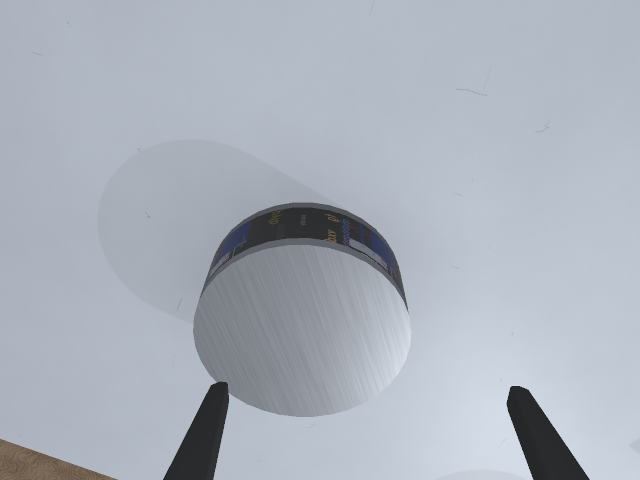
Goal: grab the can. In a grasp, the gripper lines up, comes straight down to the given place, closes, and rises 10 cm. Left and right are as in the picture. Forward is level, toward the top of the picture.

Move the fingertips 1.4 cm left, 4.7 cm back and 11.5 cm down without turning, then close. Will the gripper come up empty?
Yes.

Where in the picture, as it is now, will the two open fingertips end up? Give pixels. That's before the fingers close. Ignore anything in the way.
(245, 277) and (379, 279)

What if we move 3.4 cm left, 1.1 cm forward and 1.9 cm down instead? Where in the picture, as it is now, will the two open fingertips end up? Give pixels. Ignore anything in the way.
(87, 295) and (341, 298)

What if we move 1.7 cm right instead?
(309, 392) and (589, 396)

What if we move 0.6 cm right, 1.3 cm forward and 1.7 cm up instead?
(241, 404) and (584, 409)

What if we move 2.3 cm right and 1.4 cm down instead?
(340, 347) and (593, 350)
